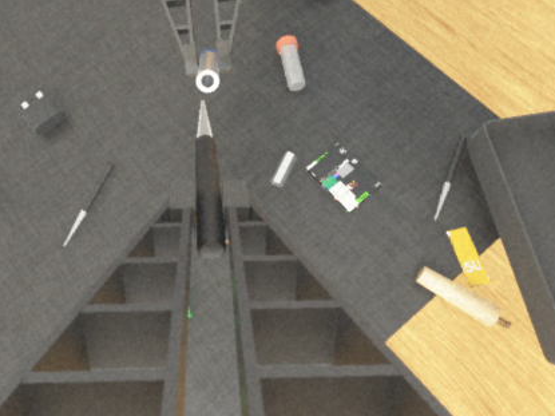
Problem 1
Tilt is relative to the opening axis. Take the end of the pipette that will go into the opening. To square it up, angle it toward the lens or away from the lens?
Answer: Away from the lens

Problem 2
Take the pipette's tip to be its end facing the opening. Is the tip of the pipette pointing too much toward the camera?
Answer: Yes

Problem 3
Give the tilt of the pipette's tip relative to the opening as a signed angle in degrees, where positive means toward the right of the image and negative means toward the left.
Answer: -3°

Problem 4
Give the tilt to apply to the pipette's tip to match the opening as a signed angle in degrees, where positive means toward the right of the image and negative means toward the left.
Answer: +3°

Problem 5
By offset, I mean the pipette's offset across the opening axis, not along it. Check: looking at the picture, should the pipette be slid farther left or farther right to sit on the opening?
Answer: Farther right

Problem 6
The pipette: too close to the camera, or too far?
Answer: Too far

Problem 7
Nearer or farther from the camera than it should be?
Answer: farther

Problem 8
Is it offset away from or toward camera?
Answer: Away
